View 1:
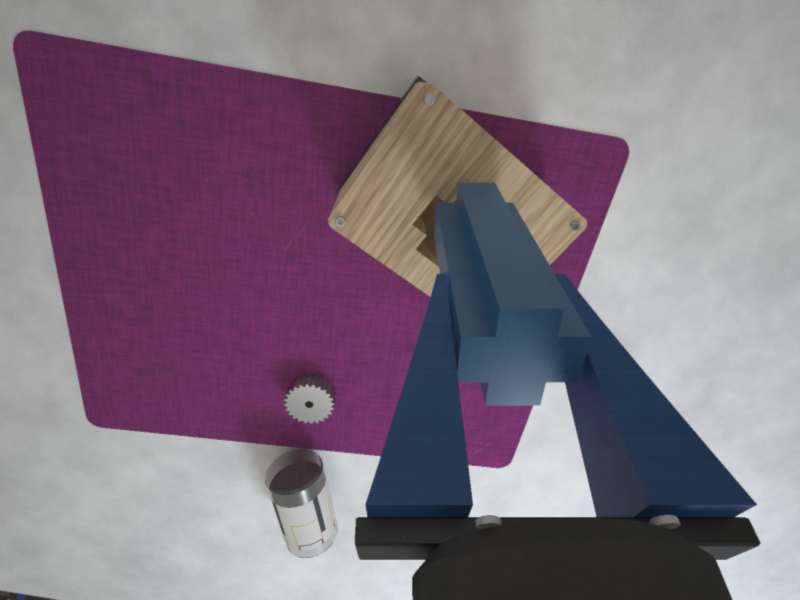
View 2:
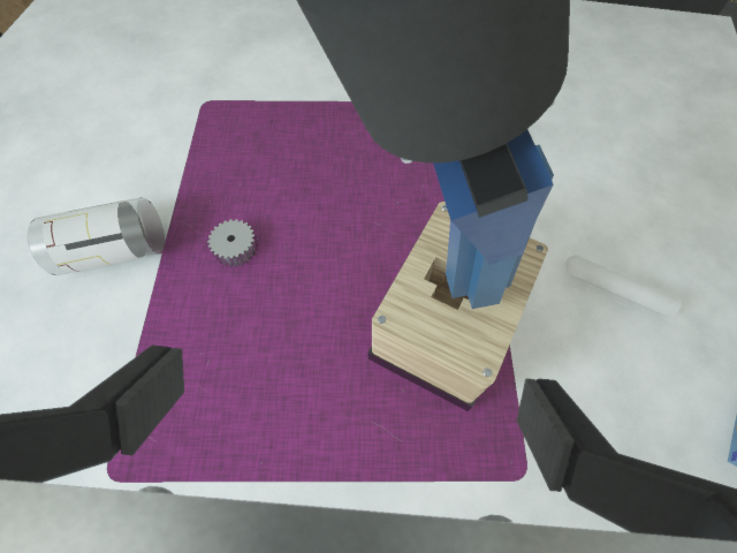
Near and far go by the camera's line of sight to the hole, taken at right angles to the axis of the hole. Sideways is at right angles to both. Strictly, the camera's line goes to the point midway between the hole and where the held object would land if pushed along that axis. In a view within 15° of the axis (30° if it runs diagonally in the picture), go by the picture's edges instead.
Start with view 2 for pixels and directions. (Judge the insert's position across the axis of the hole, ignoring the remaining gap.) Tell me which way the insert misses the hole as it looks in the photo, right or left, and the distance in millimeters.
Right, 12.1 millimeters

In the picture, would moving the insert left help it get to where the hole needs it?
Yes

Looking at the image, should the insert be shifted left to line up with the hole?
Yes

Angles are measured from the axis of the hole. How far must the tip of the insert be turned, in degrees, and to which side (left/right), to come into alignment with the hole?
6 degrees, left
